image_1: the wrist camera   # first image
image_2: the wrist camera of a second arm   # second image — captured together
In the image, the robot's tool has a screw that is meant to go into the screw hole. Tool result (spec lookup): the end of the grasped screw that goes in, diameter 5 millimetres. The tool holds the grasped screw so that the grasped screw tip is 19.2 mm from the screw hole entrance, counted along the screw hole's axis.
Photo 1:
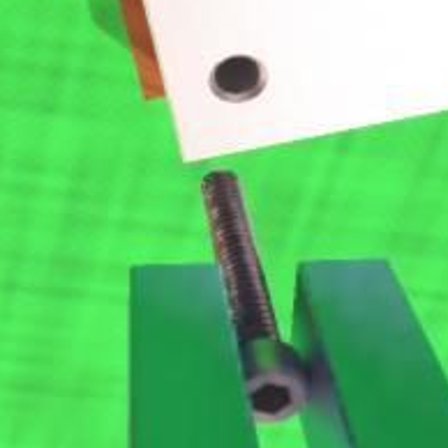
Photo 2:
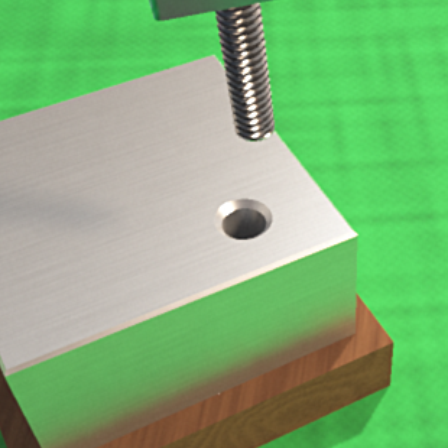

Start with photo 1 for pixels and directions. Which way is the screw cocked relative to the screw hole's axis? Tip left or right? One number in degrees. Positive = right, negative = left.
-1
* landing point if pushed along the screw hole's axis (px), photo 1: [199, 91]
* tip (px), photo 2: [255, 129]
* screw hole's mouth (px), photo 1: [238, 79]
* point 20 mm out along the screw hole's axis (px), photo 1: [264, 174]
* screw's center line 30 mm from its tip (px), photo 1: [264, 371]
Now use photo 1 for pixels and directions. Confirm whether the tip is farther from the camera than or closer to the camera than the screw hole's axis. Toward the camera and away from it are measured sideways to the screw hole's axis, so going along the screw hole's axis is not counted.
farther
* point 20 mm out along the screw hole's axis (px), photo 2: [229, 100]
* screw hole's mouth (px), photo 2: [243, 219]
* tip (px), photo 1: [220, 184]
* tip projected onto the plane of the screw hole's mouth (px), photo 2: [265, 241]
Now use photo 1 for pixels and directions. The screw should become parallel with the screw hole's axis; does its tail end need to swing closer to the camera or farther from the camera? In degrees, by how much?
farther, 2°
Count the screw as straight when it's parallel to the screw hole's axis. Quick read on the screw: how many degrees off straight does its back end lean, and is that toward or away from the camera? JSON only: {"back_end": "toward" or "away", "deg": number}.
{"back_end": "toward", "deg": 2}
